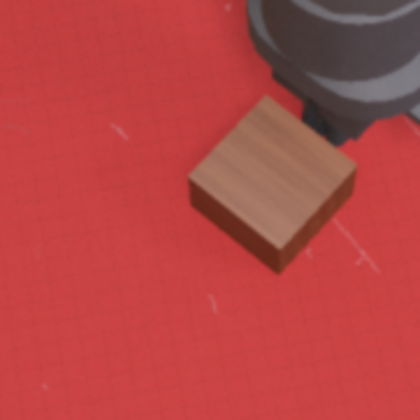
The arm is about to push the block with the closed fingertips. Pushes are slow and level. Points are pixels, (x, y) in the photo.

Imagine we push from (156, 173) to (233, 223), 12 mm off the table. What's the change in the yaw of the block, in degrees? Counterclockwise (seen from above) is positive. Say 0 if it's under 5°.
37
